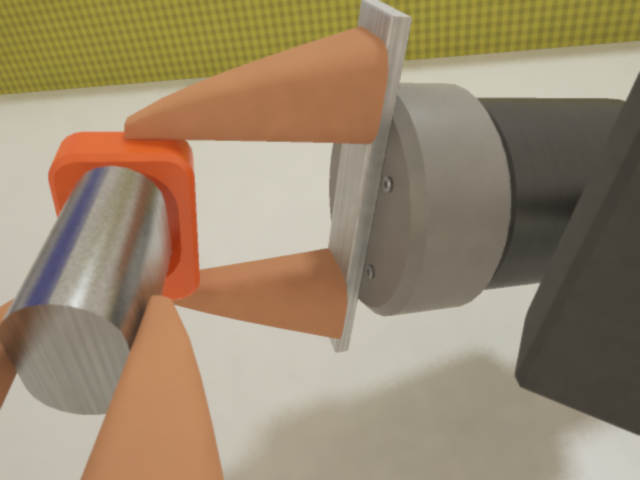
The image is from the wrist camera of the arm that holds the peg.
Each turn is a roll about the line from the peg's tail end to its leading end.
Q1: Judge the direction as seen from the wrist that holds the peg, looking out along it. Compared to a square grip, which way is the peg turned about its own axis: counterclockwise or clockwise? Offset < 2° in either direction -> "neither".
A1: neither
